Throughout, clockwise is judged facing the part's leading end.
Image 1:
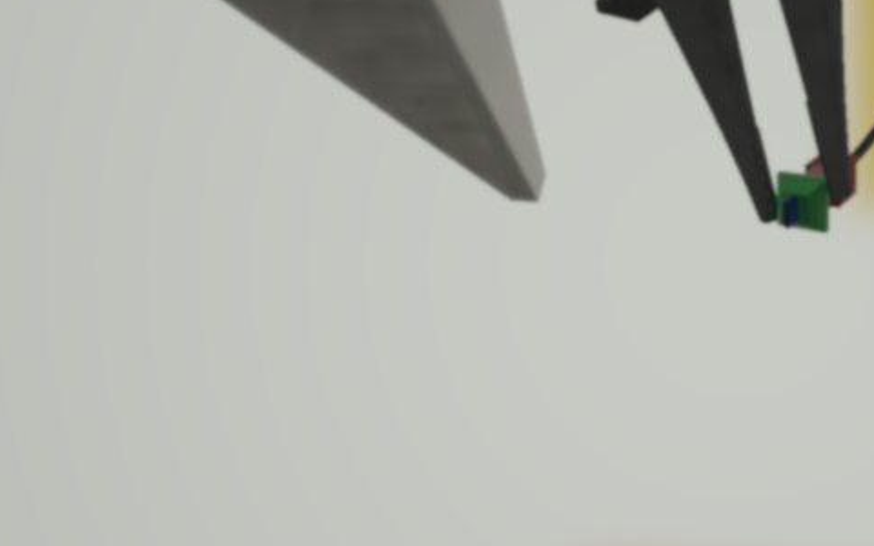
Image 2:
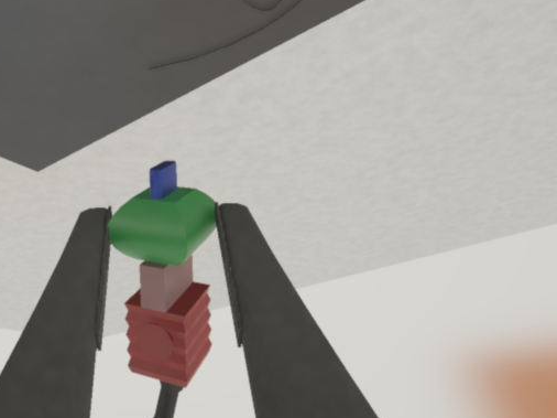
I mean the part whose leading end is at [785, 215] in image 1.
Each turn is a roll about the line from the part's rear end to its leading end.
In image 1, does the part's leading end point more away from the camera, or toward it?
Toward
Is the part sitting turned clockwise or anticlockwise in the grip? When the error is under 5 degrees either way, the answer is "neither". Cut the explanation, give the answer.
Clockwise
